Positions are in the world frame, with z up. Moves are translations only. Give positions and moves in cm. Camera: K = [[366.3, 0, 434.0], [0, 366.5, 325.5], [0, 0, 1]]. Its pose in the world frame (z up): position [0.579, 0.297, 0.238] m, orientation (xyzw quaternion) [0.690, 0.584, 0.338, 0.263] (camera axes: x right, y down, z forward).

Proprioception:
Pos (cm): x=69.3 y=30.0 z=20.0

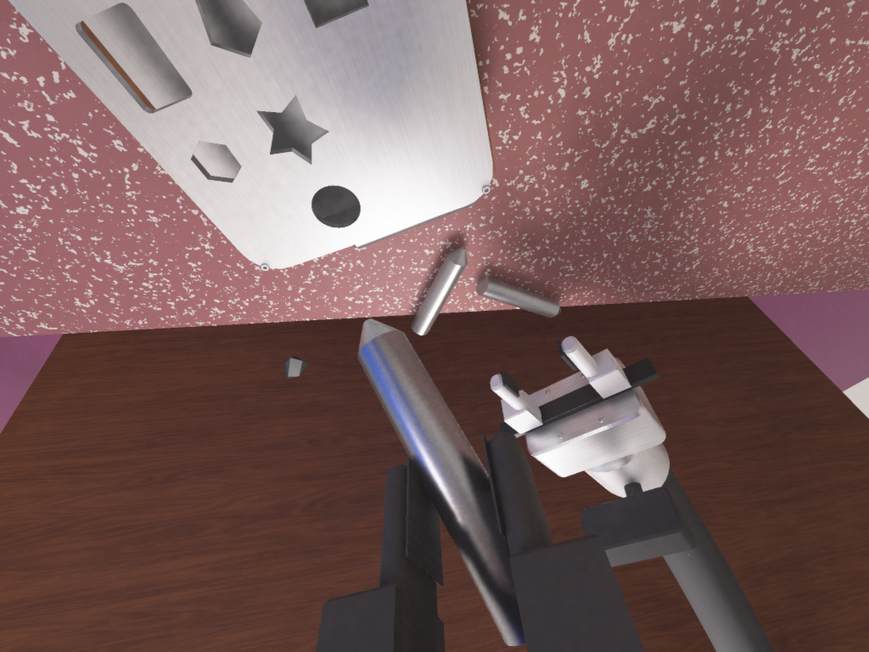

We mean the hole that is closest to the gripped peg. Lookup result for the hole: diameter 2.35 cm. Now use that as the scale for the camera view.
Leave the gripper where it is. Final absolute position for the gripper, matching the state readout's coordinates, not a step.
x=69.3 y=30.0 z=20.0

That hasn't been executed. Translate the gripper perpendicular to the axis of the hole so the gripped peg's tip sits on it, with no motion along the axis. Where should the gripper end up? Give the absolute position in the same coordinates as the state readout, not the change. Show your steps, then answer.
Now at x=69.3 y=30.0 z=20.0
Move by x=-0.2 y=-1.2 z=0.0
x: 69.3 - 0.2 = 69.1
y: 30.0 - 1.2 = 28.8
z: 20.0 + 0.0 = 20.0
Final answer: x=69.1 y=28.8 z=20.0
